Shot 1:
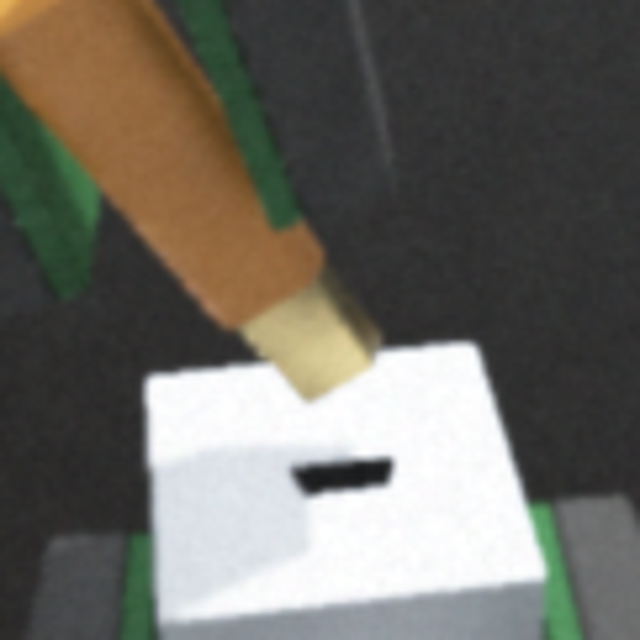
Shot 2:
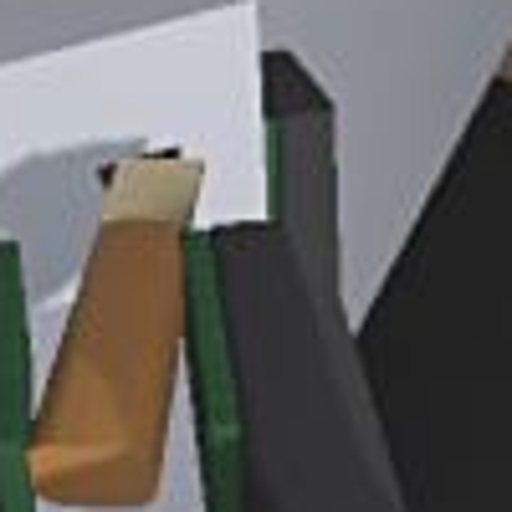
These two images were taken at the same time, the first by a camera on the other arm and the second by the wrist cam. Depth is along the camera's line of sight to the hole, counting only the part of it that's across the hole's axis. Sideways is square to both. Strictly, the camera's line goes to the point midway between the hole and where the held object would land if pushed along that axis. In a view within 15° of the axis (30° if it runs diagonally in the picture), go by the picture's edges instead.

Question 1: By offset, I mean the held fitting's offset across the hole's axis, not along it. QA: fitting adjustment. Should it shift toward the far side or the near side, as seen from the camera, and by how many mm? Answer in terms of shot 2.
Far side, 4.4 mm
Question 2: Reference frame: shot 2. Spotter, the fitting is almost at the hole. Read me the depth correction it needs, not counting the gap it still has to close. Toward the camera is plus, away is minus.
-4.4 mm
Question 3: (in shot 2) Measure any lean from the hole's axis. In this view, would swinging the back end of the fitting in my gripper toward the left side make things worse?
Yes
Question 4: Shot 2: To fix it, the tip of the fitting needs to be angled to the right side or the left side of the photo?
It needs to be angled to the left side.
